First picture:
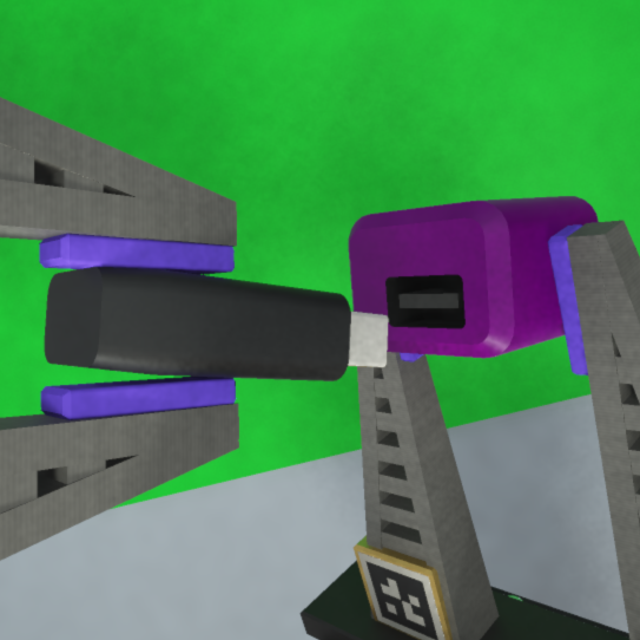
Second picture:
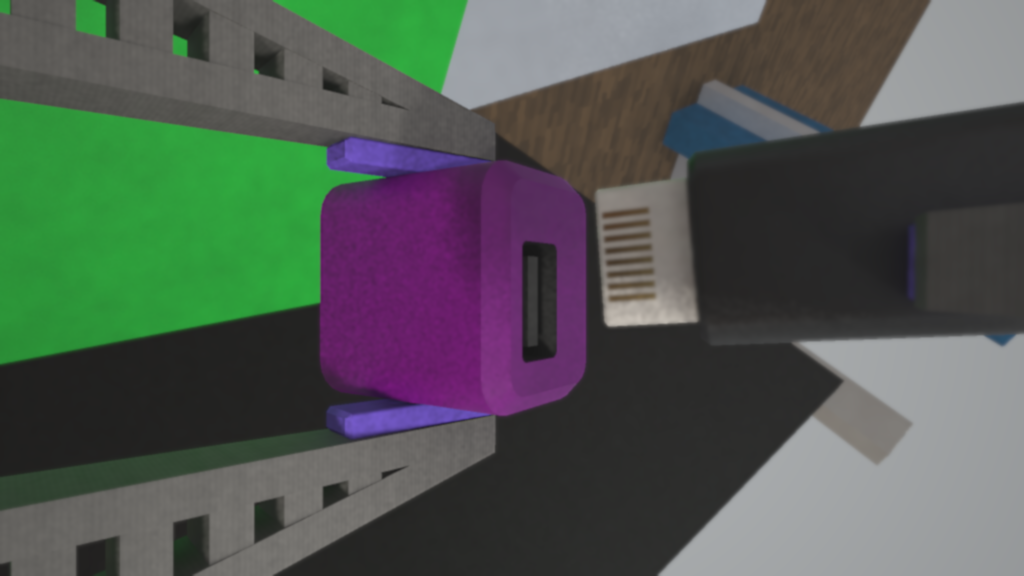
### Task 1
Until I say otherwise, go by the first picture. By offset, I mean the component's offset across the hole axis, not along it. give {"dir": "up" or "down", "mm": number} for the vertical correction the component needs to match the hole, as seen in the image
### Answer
{"dir": "up", "mm": 2.8}

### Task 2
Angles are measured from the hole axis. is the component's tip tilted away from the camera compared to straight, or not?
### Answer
no

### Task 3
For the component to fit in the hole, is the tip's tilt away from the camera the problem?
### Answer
No

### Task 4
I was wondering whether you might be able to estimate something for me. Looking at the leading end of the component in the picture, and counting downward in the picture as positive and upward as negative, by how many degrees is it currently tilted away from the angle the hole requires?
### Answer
+13°

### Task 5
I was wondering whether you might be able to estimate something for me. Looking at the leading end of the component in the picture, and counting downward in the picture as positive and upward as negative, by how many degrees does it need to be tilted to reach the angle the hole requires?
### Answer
-13°

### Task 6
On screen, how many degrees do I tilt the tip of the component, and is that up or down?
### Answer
13°, up

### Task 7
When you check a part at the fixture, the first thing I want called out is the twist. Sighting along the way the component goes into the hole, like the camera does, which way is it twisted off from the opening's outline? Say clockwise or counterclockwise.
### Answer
counterclockwise

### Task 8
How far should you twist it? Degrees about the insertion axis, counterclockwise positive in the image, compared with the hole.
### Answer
-2

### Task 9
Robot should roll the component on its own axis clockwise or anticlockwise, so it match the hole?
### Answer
clockwise

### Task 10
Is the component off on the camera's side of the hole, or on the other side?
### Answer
the other side

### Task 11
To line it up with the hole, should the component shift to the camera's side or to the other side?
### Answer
the camera's side

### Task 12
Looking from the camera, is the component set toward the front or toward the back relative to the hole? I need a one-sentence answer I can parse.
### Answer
It is set toward the back.
